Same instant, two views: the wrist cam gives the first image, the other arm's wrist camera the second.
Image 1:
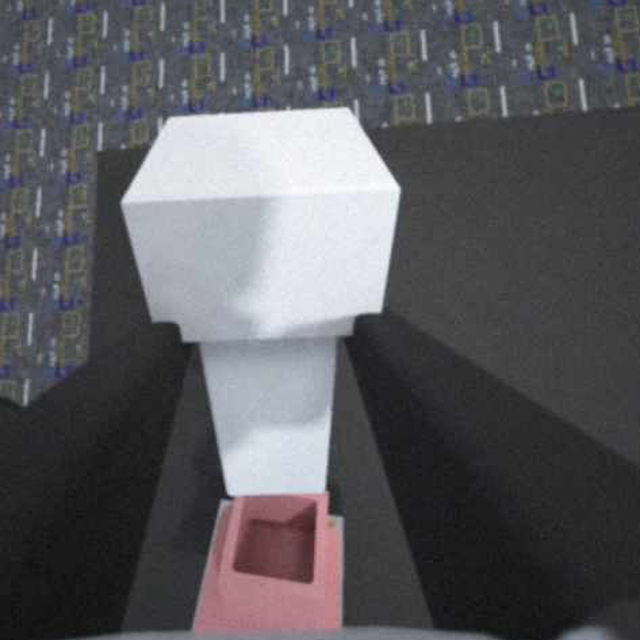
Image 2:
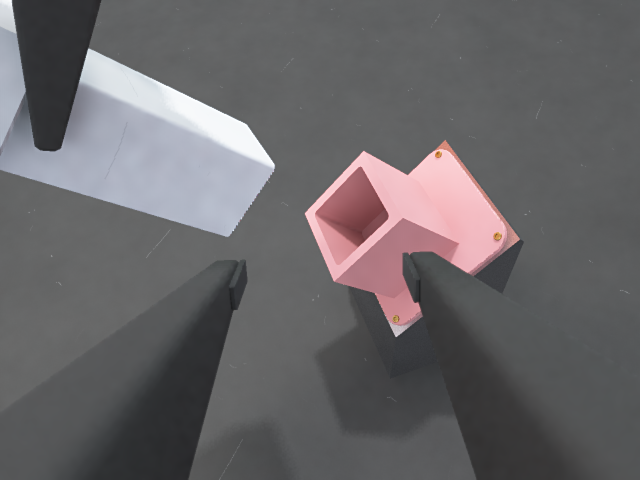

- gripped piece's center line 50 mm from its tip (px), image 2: (130, 137)

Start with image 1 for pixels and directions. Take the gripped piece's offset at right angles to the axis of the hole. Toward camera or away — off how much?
4.8 mm away from the camera.

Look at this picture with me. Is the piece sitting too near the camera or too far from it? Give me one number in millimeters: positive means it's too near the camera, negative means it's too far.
-4.8 mm

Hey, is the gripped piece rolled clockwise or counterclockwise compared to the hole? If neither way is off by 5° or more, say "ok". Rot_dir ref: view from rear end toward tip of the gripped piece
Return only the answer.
counterclockwise

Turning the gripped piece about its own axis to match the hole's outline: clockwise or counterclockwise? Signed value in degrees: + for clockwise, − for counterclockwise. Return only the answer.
10
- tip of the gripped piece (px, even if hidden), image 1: (274, 449)
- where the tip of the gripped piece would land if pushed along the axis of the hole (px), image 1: (278, 523)
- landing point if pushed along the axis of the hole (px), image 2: (342, 221)

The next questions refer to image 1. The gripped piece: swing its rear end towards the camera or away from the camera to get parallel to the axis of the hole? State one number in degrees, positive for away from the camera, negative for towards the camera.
0
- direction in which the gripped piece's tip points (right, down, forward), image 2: [0.71, 0.24, 0.66]
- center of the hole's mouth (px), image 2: (349, 215)
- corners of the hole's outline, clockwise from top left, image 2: (360, 164), (390, 217), (337, 267), (313, 213)
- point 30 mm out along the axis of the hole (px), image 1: (275, 504)
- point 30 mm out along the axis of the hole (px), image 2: (307, 198)
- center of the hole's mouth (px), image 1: (276, 533)
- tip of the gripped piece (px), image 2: (238, 179)
